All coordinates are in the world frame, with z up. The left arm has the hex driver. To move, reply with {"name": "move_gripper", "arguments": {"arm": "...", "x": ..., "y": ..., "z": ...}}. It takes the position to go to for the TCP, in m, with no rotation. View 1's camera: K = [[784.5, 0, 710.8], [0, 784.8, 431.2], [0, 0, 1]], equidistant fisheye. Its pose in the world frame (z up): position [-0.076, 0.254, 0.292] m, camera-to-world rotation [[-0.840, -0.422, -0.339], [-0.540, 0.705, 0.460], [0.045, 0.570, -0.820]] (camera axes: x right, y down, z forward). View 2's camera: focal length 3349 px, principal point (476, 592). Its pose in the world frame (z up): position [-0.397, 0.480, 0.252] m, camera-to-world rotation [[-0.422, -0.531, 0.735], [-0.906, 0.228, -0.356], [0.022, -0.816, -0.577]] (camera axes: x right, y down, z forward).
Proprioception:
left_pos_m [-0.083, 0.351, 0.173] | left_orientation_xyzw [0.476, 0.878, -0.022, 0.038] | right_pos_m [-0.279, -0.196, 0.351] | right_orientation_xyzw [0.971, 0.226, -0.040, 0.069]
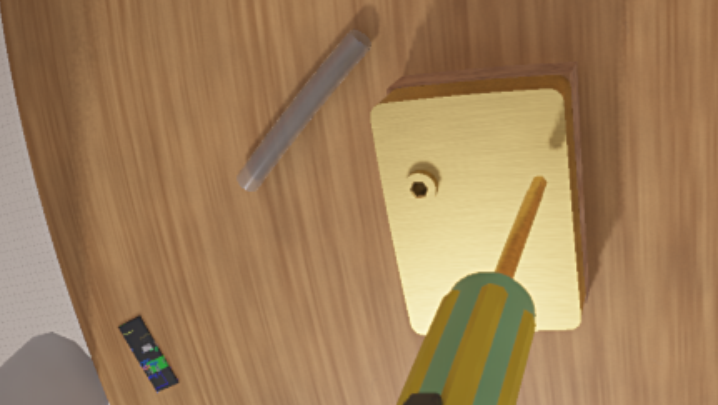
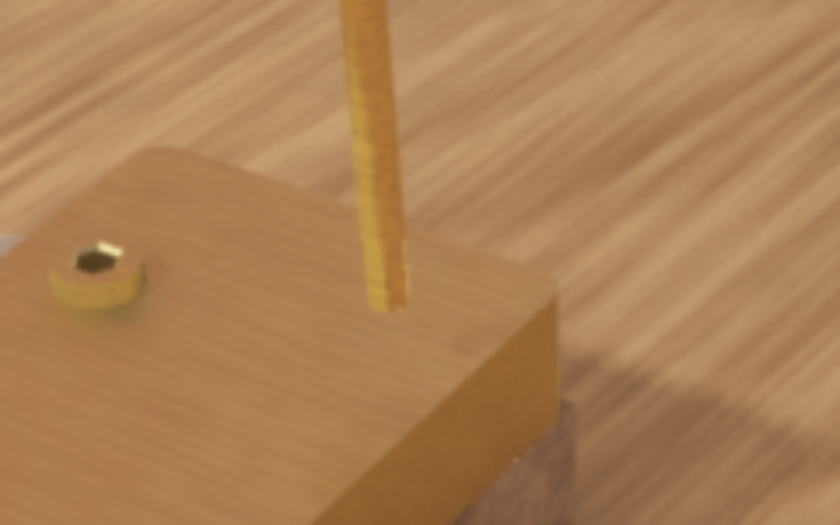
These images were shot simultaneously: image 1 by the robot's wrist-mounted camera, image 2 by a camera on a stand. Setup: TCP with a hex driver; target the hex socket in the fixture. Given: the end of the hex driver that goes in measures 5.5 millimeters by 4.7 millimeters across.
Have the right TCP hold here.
{"name": "move_gripper", "arguments": {"arm": "right", "x": -0.279, "y": -0.196, "z": 0.351}}

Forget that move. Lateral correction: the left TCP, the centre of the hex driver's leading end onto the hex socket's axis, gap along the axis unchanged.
{"name": "move_gripper", "arguments": {"arm": "left", "x": -0.047, "y": 0.376, "z": 0.173}}
